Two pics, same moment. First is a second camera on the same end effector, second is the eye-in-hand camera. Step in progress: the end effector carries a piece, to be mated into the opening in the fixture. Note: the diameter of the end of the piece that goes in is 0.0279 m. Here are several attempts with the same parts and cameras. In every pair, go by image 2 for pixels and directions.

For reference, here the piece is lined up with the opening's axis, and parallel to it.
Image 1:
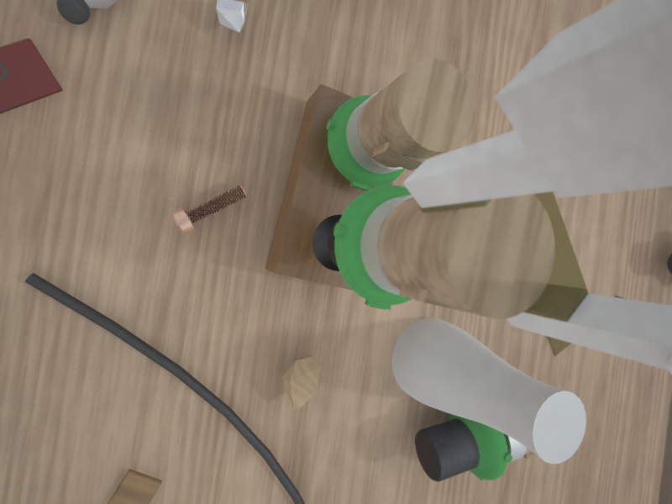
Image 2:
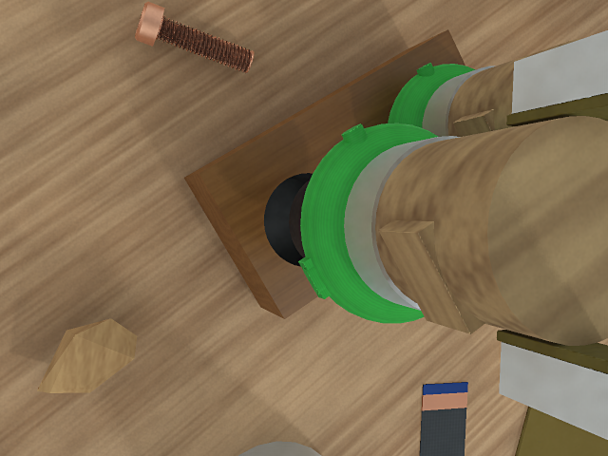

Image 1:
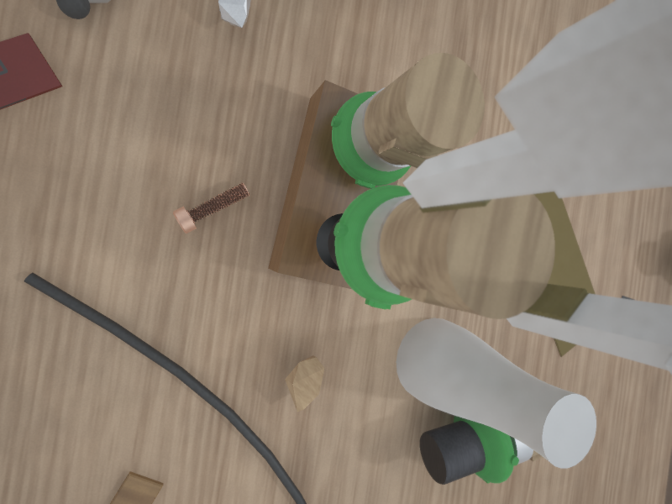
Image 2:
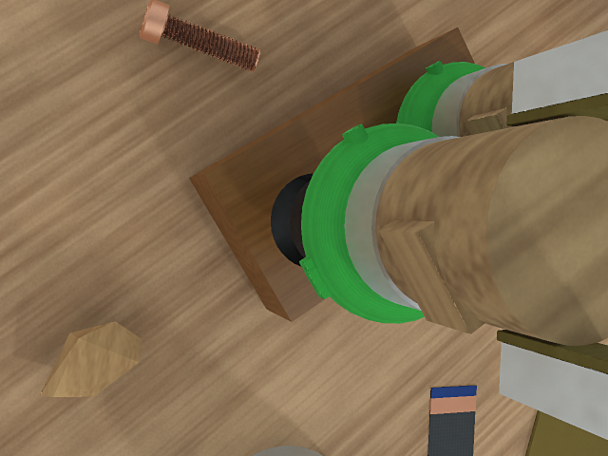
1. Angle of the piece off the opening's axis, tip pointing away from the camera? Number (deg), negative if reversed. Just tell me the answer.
0

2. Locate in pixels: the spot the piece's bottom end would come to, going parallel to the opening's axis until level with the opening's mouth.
(314, 220)

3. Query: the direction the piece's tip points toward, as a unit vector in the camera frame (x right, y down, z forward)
[-0.34, -0.03, 0.94]
